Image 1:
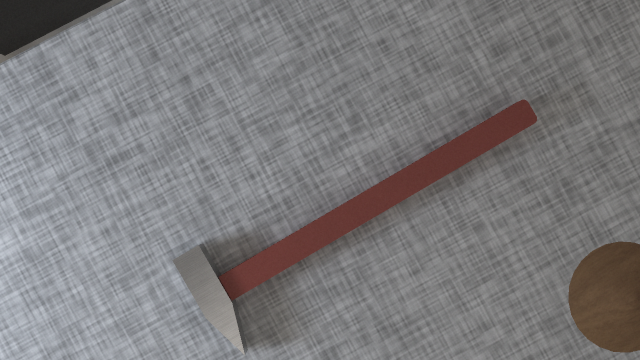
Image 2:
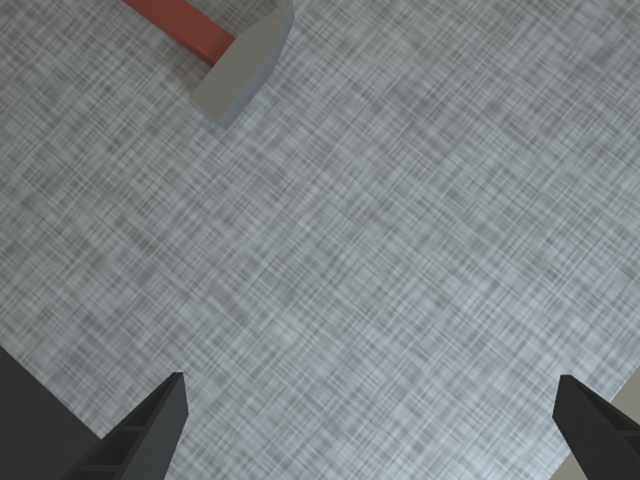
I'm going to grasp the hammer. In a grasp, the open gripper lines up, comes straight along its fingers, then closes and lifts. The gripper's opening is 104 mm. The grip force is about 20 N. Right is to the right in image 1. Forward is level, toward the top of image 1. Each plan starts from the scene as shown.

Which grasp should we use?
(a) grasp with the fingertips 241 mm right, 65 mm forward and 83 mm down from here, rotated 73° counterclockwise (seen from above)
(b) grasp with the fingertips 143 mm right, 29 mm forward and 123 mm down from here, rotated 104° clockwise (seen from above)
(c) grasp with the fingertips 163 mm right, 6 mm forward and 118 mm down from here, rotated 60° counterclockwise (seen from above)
(c)
